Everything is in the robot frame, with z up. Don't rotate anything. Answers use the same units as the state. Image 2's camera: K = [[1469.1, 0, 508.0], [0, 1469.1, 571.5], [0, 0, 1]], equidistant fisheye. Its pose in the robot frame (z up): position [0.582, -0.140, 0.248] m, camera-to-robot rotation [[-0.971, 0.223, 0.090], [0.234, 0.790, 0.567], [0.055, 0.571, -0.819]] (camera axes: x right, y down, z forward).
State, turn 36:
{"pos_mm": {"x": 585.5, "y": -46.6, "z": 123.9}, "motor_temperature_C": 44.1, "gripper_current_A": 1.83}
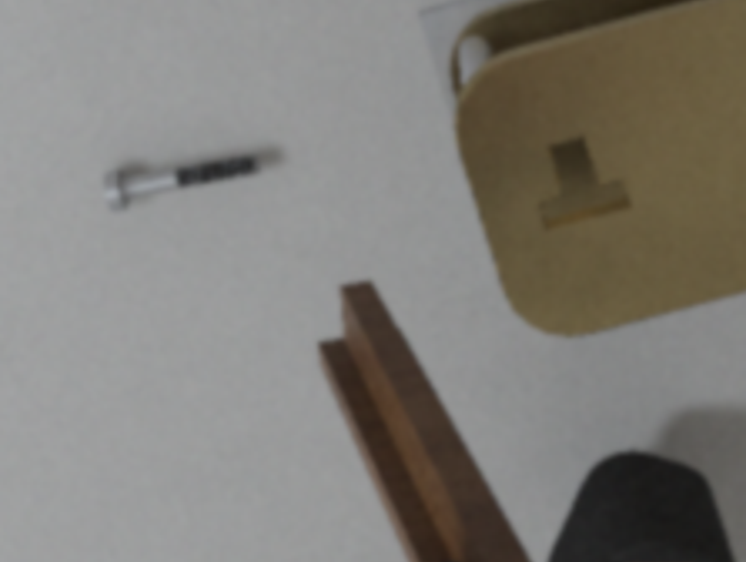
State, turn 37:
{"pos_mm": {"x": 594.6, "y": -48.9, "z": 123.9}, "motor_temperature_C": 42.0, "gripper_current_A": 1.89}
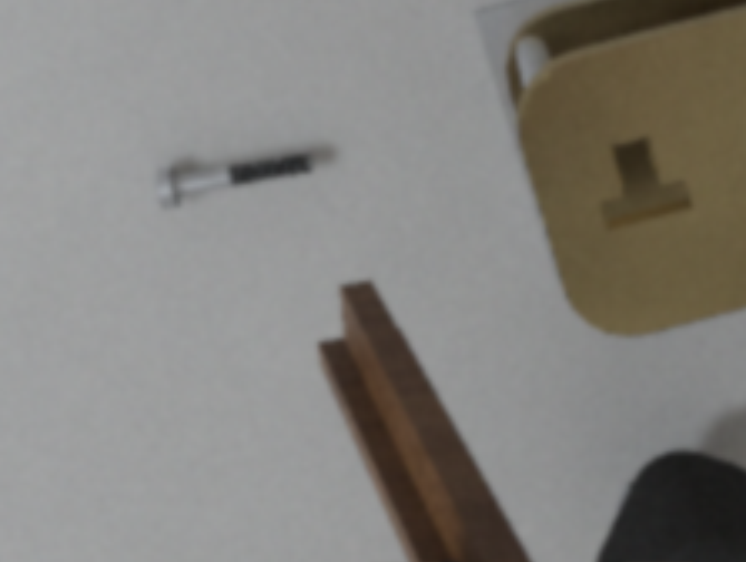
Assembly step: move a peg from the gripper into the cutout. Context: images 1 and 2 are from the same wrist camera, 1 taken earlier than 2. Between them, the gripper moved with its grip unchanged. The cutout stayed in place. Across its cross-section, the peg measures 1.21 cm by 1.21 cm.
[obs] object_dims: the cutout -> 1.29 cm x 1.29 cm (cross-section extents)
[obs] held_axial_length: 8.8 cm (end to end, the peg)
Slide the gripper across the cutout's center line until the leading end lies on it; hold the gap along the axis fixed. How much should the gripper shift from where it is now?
{"x": -44.2, "y": -3.5, "z": 0.0}
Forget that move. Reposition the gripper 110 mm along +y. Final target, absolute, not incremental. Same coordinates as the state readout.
{"x": 594.6, "y": 61.1, "z": 123.9}
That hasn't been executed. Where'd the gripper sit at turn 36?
{"x": 585.5, "y": -46.6, "z": 123.9}
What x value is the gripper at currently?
594.6 mm
